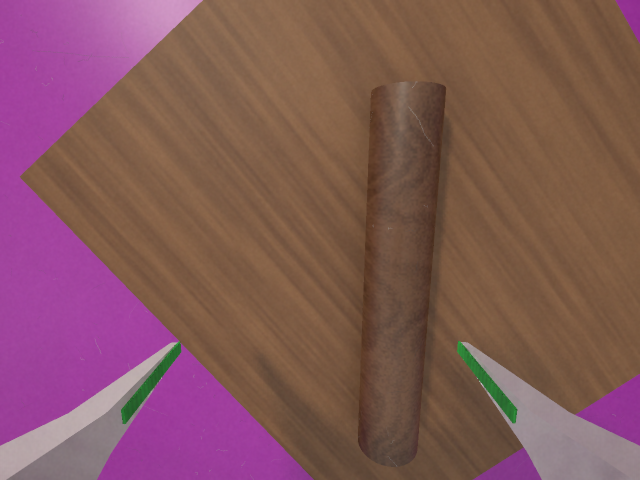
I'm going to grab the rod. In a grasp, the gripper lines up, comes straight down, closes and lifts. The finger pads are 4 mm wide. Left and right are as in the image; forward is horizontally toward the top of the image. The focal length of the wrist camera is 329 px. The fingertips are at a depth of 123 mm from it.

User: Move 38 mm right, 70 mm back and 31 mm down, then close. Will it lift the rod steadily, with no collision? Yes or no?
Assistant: Yes
